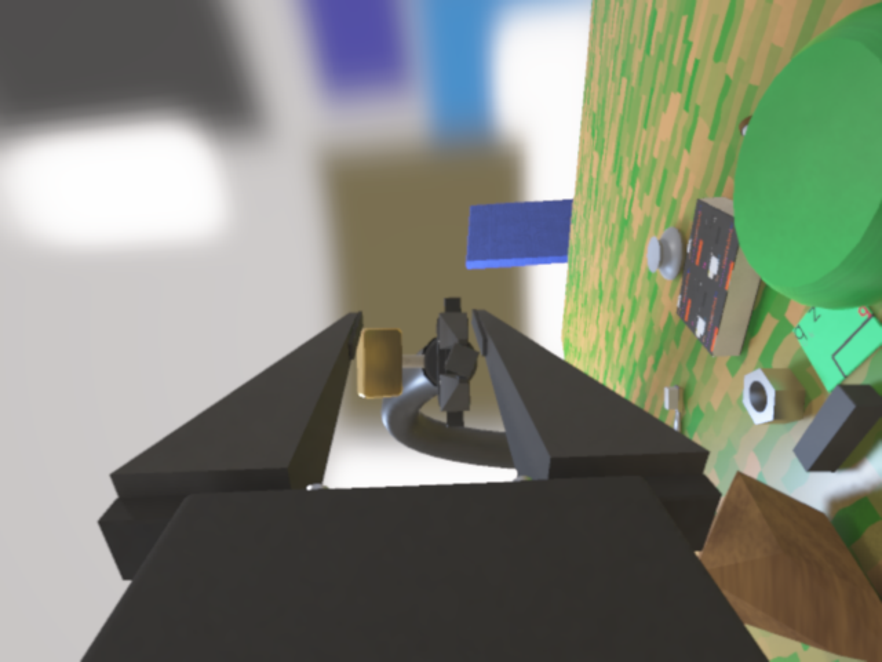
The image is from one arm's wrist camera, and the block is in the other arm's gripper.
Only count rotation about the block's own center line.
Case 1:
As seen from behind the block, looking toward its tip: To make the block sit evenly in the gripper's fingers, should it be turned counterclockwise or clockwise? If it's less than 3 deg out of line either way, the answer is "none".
Clockwise
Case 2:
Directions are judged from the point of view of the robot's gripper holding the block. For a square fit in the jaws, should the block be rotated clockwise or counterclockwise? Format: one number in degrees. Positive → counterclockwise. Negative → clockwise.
-23
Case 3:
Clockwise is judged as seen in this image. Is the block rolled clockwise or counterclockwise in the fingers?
Clockwise
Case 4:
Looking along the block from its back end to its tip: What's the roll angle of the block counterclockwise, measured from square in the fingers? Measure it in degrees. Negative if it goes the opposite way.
23
